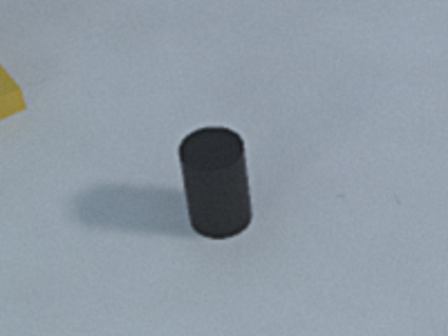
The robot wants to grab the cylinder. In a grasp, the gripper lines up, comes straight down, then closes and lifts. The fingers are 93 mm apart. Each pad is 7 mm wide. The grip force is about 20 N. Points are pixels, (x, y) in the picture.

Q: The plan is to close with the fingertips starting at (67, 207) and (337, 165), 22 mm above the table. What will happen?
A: It's held firmly, and lifts cleanly.
